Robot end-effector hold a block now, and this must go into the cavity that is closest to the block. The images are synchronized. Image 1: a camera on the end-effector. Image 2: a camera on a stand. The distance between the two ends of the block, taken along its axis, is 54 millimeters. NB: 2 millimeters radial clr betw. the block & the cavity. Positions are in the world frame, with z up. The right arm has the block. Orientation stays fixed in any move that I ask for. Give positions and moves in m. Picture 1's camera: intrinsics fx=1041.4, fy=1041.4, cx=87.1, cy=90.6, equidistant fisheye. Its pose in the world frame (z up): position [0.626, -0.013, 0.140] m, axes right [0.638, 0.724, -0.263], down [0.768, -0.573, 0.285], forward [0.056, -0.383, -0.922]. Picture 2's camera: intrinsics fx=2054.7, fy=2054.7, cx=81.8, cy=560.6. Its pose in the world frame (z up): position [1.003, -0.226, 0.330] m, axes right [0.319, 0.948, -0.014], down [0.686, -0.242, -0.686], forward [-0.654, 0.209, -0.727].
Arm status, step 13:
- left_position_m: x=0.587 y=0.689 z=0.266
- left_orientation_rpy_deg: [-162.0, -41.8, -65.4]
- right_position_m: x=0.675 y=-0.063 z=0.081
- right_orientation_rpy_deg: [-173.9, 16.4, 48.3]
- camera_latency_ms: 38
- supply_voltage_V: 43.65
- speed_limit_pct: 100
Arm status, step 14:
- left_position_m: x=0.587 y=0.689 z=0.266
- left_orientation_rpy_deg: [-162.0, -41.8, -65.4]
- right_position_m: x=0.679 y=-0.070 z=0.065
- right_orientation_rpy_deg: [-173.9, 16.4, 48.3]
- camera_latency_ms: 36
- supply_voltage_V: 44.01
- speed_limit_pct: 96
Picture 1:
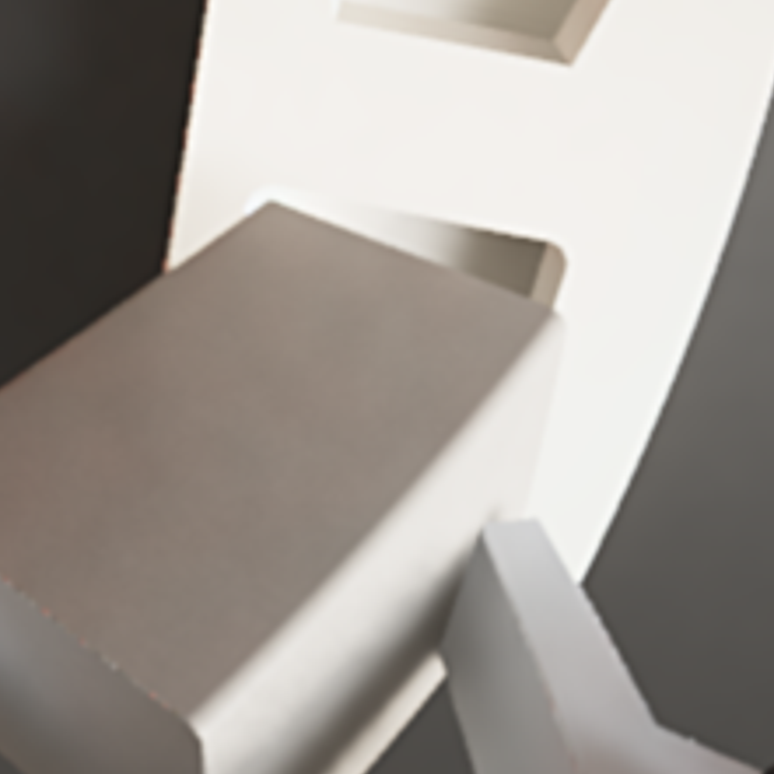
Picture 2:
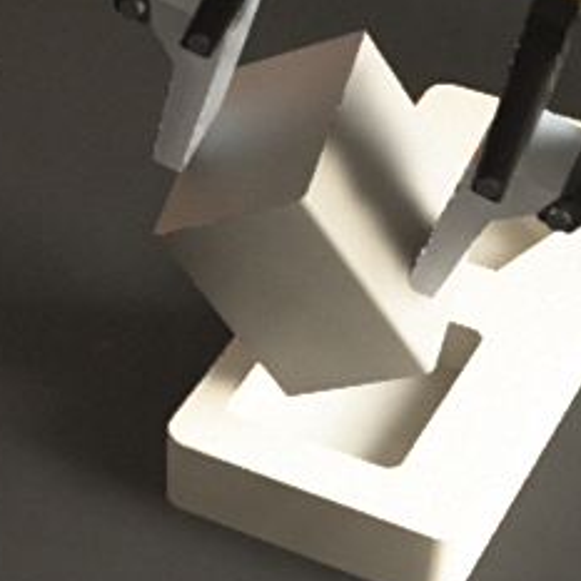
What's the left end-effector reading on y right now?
0.689 m
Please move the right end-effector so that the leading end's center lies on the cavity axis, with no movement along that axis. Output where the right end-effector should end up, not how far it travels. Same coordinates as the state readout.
x=0.682 y=-0.076 z=0.065
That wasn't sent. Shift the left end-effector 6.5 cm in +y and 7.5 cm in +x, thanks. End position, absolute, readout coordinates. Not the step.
x=0.662 y=0.754 z=0.266
